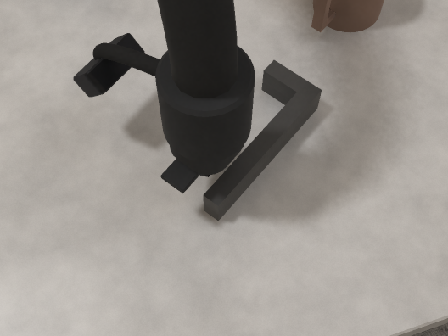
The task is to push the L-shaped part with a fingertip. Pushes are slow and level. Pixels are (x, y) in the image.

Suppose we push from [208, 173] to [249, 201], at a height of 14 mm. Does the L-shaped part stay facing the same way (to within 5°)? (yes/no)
no

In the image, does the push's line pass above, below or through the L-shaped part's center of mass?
Below it

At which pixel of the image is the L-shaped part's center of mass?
[268, 135]

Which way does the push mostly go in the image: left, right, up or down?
right
